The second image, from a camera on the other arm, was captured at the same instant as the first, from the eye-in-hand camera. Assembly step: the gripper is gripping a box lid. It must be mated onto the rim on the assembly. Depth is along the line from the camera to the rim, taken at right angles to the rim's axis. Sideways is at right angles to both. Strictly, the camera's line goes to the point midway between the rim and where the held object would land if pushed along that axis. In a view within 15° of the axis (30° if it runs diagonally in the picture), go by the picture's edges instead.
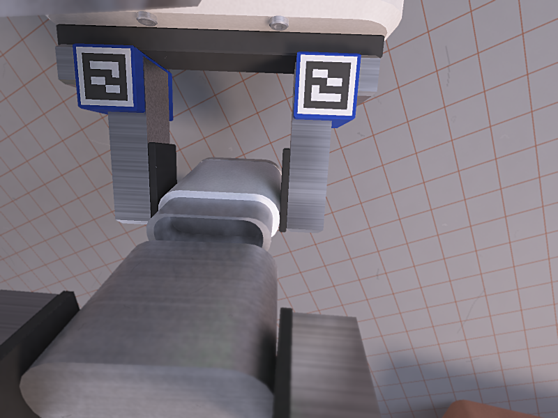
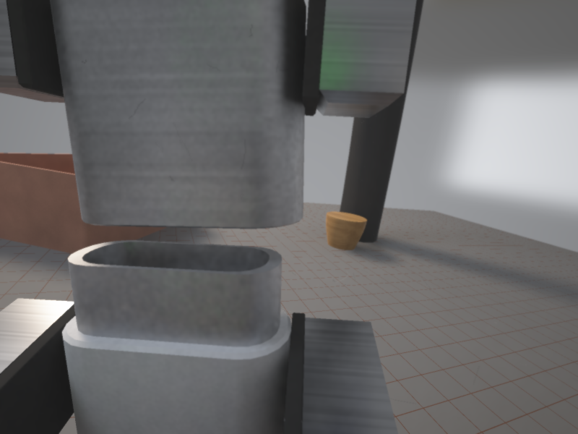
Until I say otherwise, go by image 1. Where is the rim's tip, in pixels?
[208, 237]
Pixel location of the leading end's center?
[203, 270]
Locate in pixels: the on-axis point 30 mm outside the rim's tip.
[164, 321]
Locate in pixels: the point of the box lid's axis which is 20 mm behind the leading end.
[179, 330]
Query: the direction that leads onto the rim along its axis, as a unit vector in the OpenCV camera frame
[0.04, -0.42, 0.91]
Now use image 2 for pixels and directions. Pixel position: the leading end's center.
[197, 216]
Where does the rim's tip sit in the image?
[179, 254]
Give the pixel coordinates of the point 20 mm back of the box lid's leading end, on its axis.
[190, 105]
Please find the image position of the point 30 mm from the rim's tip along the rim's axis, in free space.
[169, 60]
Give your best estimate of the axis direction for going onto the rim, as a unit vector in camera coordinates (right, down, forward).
[-0.03, 0.98, 0.21]
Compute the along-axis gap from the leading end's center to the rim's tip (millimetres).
5.1
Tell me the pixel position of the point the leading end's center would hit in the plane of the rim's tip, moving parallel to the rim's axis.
[198, 241]
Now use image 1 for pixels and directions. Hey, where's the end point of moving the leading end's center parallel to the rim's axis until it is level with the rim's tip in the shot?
[208, 259]
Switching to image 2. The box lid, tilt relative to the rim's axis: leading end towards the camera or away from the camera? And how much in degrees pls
1° towards
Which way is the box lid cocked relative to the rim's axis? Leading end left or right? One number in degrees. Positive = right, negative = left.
1
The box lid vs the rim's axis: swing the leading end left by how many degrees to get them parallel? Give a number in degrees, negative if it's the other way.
1
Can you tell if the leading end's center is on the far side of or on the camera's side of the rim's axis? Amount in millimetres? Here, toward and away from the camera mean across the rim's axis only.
6.9 mm to the far side
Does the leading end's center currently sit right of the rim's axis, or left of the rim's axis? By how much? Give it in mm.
3.4 mm right
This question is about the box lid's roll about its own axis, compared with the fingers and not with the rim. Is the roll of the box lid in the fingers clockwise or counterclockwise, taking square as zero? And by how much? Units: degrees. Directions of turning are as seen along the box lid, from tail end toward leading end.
0°
